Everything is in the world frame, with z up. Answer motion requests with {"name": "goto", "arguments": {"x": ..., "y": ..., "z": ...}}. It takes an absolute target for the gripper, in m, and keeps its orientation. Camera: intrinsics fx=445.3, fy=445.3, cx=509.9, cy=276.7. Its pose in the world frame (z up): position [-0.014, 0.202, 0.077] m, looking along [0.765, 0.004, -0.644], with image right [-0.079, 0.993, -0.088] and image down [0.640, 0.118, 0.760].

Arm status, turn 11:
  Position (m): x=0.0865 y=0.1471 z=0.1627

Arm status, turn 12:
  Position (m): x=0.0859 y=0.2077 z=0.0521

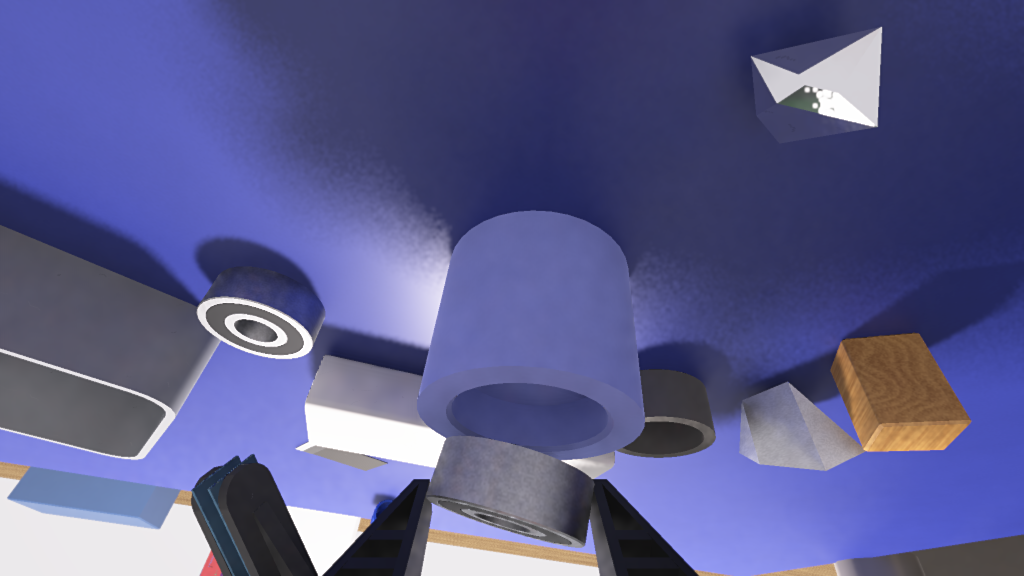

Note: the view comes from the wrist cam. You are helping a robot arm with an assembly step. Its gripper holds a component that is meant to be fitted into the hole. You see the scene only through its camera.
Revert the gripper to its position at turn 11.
{"name": "goto", "arguments": {"x": 0.0865, "y": 0.1471, "z": 0.1627}}
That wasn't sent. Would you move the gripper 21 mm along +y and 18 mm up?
{"name": "goto", "arguments": {"x": 0.0859, "y": 0.2287, "z": 0.0701}}
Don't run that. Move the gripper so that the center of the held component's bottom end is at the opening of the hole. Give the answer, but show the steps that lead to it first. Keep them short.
Now at x=0.0859 y=0.2077 z=0.0521
Move by x=-0.0063 y=0.0012 z=-0.0068
x: 0.0859 - 0.0063 = 0.0796
y: 0.2077 + 0.0012 = 0.2089
z: 0.0521 - 0.0068 = 0.0453
Final answer: {"name": "goto", "arguments": {"x": 0.0796, "y": 0.2089, "z": 0.0453}}
